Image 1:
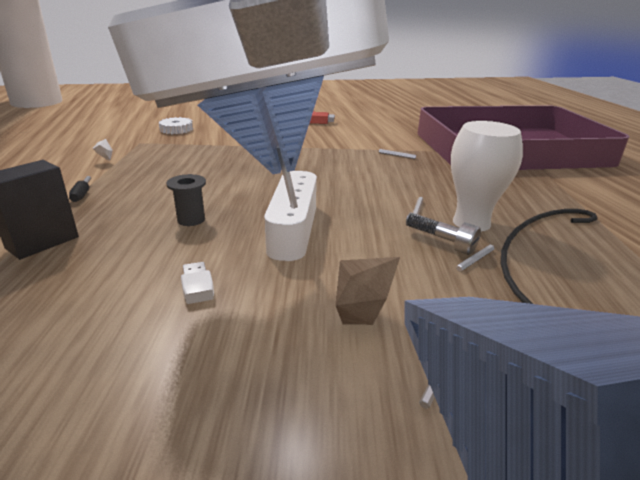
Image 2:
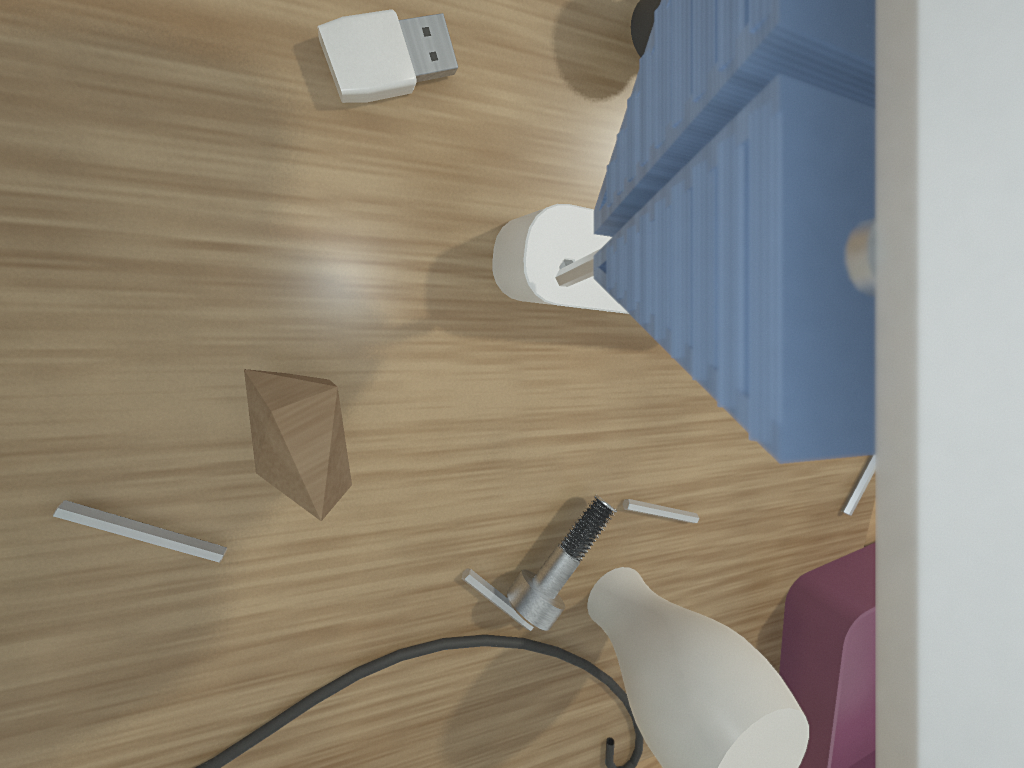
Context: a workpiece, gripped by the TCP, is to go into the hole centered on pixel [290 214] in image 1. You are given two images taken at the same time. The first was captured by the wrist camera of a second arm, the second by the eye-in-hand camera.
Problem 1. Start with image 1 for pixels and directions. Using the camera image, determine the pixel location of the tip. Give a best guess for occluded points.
(294, 207)

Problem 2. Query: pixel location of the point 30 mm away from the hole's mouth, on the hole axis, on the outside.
(290, 167)

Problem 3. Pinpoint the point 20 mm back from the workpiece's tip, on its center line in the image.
(287, 176)

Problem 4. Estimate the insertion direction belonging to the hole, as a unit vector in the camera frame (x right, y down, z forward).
[-0.02, 0.87, 0.50]

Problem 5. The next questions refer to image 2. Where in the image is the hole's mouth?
(568, 268)

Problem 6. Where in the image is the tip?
(562, 278)

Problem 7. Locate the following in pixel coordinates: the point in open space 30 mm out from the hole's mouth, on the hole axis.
(639, 264)

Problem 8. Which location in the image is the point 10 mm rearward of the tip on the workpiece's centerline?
(584, 268)

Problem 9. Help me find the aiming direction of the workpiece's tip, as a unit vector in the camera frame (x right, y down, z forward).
[-0.37, 0.00, 0.93]

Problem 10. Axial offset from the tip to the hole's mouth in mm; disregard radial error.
7 mm

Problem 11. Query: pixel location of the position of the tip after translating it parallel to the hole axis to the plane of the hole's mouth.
(550, 278)

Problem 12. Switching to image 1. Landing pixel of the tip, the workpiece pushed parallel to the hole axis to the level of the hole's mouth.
(294, 218)

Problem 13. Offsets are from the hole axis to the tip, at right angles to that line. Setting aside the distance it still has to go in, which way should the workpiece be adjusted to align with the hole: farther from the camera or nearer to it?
Farther

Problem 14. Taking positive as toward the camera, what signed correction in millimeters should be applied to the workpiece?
-5 mm

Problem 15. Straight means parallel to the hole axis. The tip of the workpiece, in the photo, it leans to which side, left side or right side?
right

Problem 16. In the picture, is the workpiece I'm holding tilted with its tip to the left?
No

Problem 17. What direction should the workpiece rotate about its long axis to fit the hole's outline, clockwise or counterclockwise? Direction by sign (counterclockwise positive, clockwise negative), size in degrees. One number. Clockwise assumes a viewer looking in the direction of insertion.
-2.3

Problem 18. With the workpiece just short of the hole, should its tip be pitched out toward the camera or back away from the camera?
Back away from the camera
